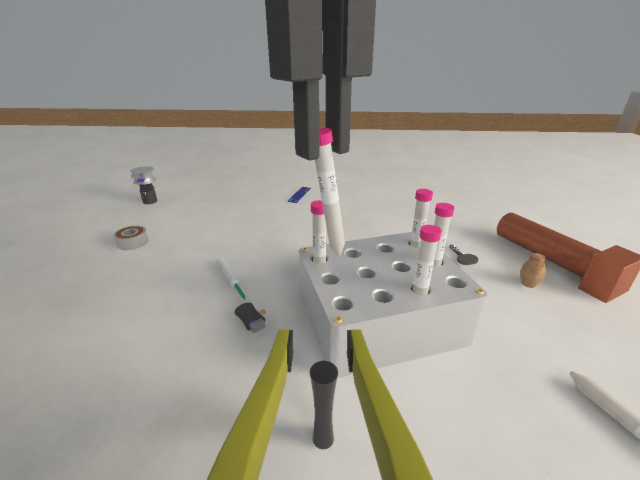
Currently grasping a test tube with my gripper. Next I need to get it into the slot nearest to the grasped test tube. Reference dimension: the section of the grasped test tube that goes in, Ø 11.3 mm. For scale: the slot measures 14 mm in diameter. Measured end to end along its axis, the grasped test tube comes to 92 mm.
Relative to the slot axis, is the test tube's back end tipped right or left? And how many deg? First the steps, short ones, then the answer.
Tip at [338, 254]
50 mm back along its center line: [329, 194]
If it were straight, that would be at [340, 191]
The difference has a component of 11.4 px left
At about 1.51 px/mm, that's 11.4 / 1.51 = 7.5 mm
Its back end leans asin(7.5 / 50) = 9° that way, so its tip points right
Answer: Left, 9°

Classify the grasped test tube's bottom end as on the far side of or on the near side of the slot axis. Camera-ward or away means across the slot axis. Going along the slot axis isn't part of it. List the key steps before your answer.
Tip at [338, 254], slot at [330, 278]
Gap along the axis ≈ 26.2 mm
Pushed straight in, it lands at [337, 283]
Its miss has a component of 4.7 px to the near side
Scale that way ≈ 0.76 px/mm
Offset = 4.7 / 0.76 = 6.2 mm
Answer: Near side

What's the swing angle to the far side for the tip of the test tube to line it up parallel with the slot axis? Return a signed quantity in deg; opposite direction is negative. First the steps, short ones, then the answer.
Tip at [338, 254]
50 mm back along its center line: [329, 194]
If it were straight, that would be at [340, 191]
The difference has a component of 2.1 px to the near side
At about 0.57 px/mm, that's 2.1 / 0.57 = 3.7 mm
Its back end leans asin(3.7 / 50) = 4° that way, so its tip points to the far side
Answer: -4

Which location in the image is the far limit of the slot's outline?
[330, 273]

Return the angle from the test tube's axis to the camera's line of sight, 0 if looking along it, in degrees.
54°

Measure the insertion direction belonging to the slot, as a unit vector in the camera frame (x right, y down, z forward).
[0.00, 0.87, 0.50]
